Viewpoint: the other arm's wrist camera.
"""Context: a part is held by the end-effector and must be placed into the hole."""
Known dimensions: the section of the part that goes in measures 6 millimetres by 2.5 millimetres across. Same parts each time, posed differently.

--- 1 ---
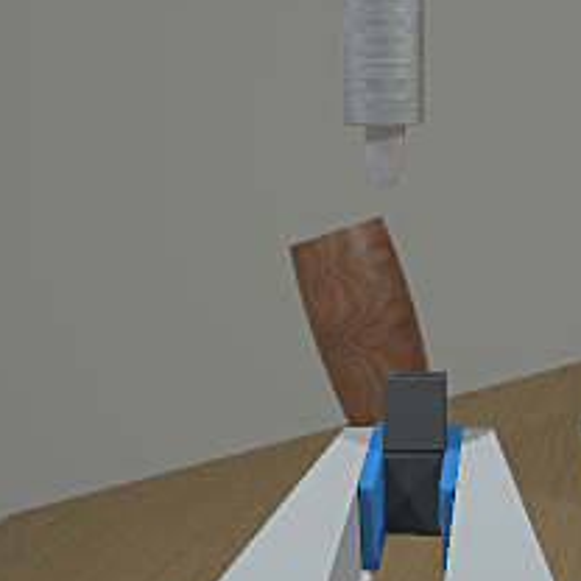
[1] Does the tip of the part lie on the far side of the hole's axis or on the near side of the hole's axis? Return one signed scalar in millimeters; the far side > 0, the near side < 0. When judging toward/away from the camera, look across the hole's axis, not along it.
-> -4
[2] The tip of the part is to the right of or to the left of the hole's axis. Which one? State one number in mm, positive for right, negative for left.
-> -4
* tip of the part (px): (385, 188)
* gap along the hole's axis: 29 mm

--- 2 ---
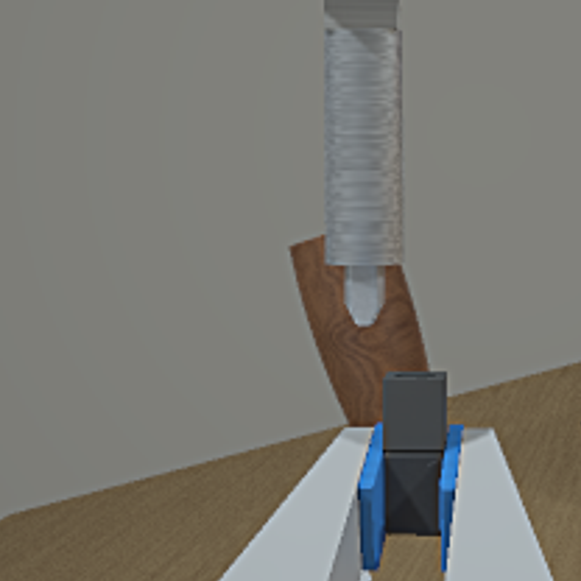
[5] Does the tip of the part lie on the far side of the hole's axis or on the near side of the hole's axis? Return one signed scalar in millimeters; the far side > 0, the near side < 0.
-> +1
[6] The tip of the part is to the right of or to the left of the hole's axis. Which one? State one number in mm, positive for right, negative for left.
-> -8
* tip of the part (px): (364, 324)
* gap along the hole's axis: 8 mm

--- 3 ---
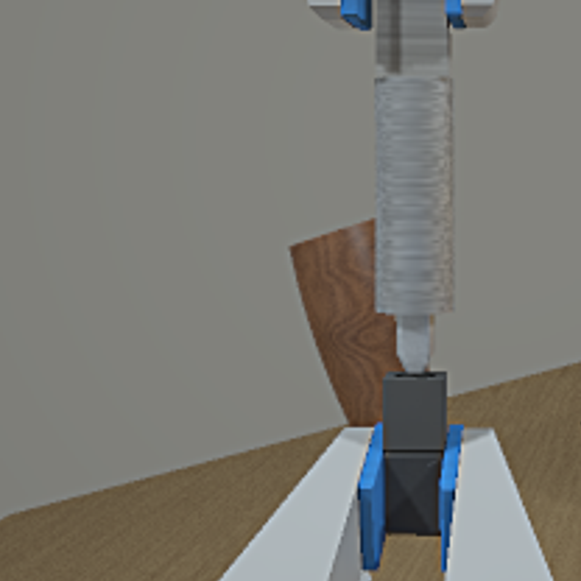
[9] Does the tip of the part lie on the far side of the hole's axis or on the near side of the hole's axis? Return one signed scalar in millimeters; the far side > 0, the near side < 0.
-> 0
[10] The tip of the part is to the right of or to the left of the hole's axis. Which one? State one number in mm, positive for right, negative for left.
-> 0
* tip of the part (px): (415, 372)
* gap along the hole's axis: 0 mm

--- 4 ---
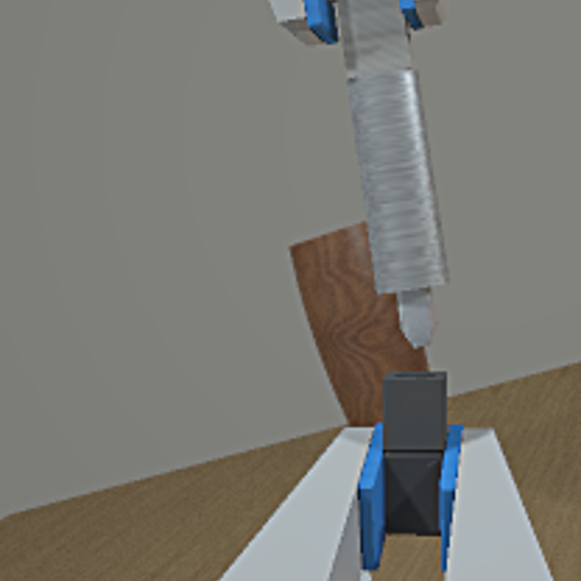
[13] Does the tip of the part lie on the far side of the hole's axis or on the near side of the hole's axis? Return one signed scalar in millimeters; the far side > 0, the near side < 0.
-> +9
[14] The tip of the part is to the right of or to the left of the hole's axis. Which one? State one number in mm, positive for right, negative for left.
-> +1
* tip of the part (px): (422, 346)
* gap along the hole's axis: 3 mm

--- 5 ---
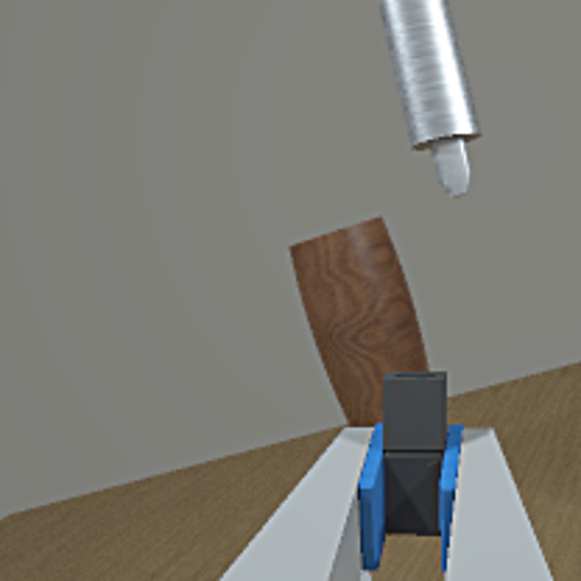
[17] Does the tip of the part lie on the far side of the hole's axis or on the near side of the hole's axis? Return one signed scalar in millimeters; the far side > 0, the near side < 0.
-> +8
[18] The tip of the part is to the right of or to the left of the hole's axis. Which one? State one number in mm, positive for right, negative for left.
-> +7
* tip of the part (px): (459, 195)
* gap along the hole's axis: 28 mm

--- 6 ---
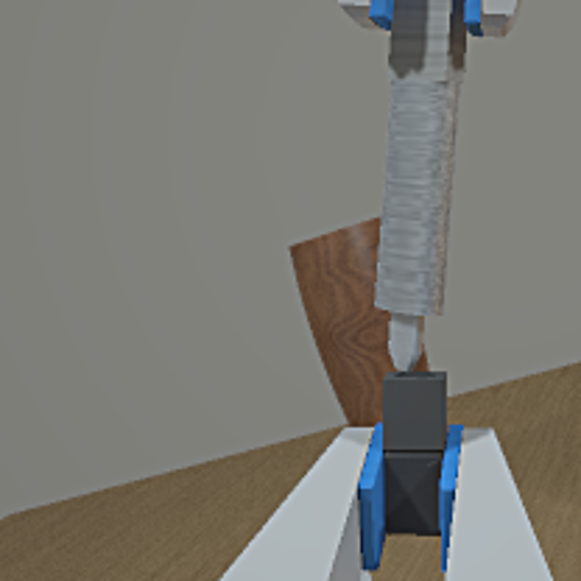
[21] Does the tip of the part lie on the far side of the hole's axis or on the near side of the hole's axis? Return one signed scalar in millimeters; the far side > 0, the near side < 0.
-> +2
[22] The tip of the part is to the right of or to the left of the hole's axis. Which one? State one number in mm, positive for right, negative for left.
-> -2
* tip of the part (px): (403, 370)
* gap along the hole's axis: 0 mm

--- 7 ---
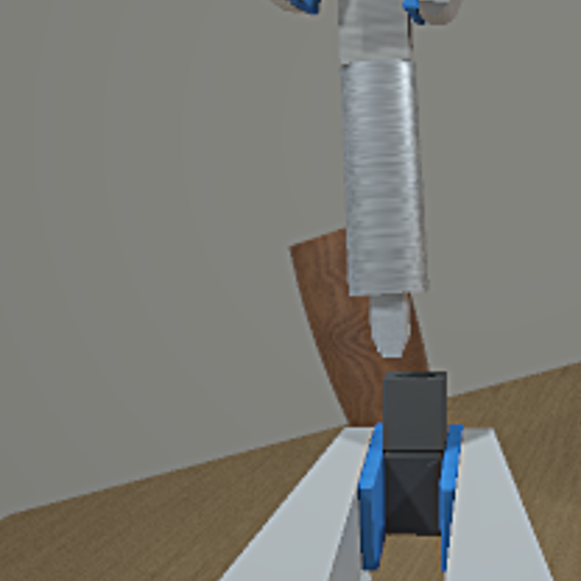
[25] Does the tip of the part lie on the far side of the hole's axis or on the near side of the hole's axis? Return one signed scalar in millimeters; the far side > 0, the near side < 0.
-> -3
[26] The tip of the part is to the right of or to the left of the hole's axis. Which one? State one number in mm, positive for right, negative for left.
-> -4
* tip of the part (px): (391, 357)
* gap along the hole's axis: 4 mm

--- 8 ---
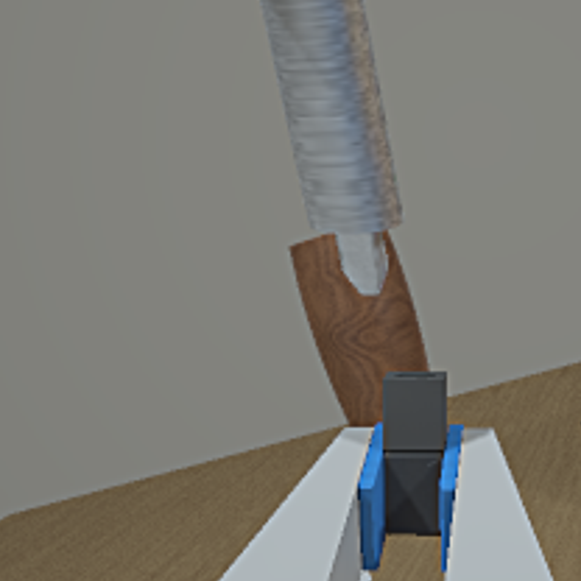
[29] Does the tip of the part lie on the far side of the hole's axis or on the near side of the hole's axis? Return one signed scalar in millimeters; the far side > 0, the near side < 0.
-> -29
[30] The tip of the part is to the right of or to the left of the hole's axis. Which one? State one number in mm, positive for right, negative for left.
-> -6
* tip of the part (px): (370, 291)
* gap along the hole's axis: 18 mm
